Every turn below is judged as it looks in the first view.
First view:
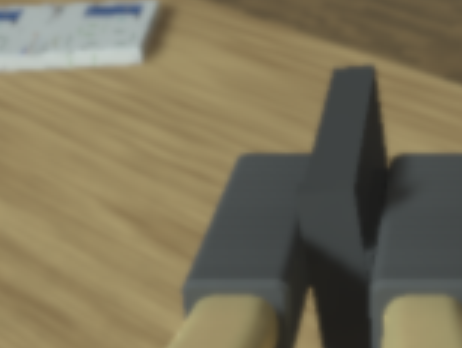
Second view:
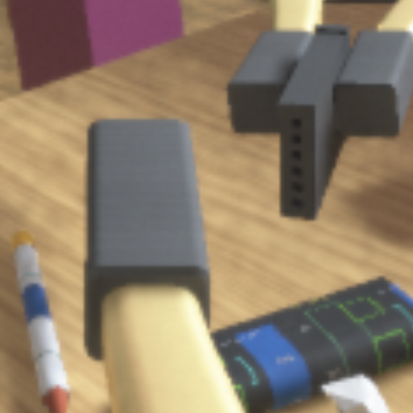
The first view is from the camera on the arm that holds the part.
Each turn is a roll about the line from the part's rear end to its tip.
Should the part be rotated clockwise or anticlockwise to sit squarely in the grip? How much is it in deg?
Clockwise, 5°
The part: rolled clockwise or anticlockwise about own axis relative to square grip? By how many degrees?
Anticlockwise, 5°
